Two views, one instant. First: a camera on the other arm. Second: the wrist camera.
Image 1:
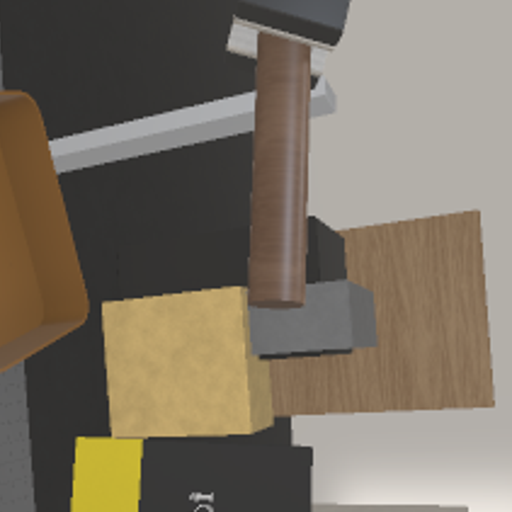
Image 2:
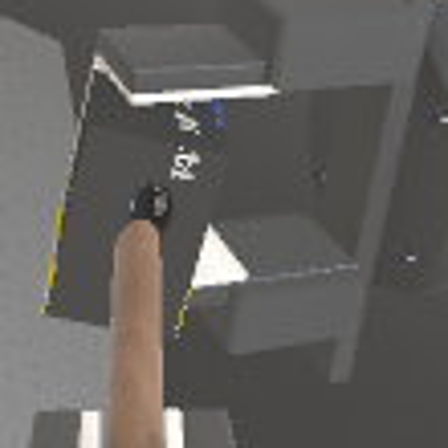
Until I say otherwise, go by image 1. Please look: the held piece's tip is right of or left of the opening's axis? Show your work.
Tip at (276, 304), opening at (231, 445)
Gap along the axis ≈ 27.8 mm
Pushed straight in, it lands at (272, 448)
Its miss has a component of 41.2 px right
Scale that way ≈ 5.42 px/mm
Offset = 41.2 / 5.42 = 7.6 mm
Answer: right

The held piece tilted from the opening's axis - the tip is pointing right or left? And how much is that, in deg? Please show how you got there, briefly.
Tip at (276, 304)
50 mm back along its center line: (283, 68)
If it were straight, that would be at (282, 69)
The difference has a component of 1.2 px right
At about 4.89 px/mm, that's 1.2 / 4.89 = 0.2 mm
Its rear end leans asin(0.2 / 50) = 0° that way
Answer: 0°

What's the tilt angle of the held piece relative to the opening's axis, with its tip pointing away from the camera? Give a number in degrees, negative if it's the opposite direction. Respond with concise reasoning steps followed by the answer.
Tip at (276, 304)
50 mm back along its center line: (283, 68)
If it were straight, that would be at (282, 69)
The difference has a component of 0.2 px toward the camera
At about 2.9 px/mm, that's 0.2 / 2.9 = 0.1 mm
Its rear end leans asin(0.1 / 50) = 0° that way
Answer: 0

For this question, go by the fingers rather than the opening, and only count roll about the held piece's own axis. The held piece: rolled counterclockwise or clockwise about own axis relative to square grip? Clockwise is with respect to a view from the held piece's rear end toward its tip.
clockwise

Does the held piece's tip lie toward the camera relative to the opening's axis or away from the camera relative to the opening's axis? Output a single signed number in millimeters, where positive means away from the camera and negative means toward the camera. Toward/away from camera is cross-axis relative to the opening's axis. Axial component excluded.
3.7
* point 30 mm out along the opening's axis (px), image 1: (236, 287)
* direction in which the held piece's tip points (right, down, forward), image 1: [-0.05, 0.99, -0.16]
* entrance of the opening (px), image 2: (150, 214)
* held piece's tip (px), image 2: (136, 250)
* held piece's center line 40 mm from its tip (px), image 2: (134, 408)
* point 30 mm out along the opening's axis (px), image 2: (150, 302)
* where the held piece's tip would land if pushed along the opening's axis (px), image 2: (138, 173)

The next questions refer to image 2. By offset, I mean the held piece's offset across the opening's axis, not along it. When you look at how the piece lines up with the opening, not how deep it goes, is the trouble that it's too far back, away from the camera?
No

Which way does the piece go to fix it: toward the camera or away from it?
Away from the camera, 8.2 mm.

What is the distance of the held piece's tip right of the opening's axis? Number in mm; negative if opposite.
-2.3

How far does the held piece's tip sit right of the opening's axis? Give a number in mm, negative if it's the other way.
-2.3
